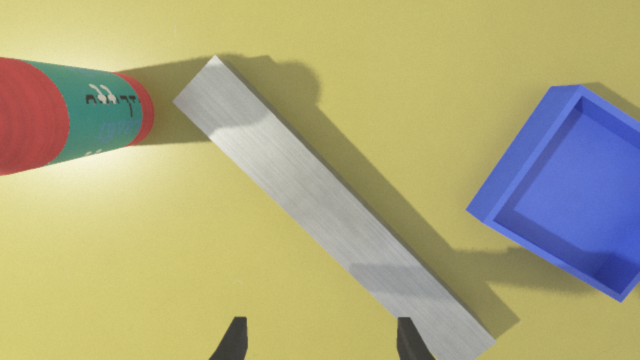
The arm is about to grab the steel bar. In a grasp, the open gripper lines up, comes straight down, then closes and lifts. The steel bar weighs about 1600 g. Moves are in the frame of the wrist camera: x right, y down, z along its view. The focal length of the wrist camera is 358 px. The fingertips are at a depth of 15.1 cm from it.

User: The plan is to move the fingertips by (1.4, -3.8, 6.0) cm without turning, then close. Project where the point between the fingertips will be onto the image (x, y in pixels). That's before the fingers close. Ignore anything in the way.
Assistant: (345, 225)

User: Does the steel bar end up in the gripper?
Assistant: No.
